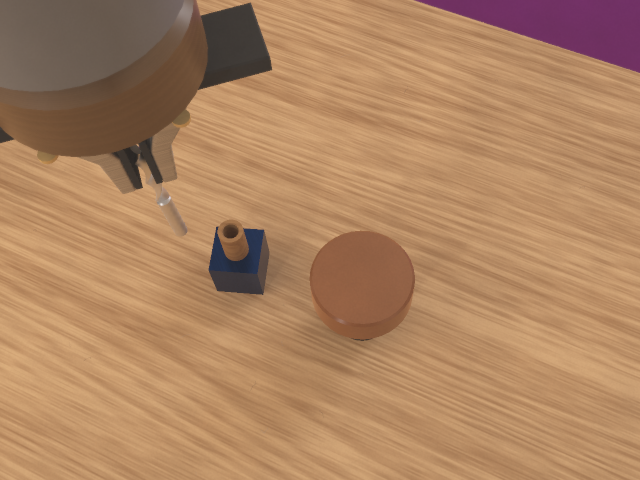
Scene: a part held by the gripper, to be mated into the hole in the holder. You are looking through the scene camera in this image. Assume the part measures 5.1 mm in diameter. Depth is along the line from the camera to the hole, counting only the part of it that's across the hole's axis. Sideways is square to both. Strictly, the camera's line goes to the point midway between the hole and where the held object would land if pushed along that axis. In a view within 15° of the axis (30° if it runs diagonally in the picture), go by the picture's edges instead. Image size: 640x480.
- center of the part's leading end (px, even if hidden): [181, 231]
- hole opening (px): [230, 230]
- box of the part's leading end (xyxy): [175, 226, 186, 235]
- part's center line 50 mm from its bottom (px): [144, 165]
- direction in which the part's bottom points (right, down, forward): [0.06, 0.40, 0.91]
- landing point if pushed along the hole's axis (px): [187, 245]
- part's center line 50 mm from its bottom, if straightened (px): [148, 159]

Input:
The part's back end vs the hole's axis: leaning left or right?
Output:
left

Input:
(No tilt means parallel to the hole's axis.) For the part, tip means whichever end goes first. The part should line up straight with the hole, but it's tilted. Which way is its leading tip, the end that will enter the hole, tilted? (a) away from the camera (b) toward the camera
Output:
a

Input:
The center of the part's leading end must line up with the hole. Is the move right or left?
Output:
right

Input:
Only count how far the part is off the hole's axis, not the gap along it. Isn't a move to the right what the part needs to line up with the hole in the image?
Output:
Yes
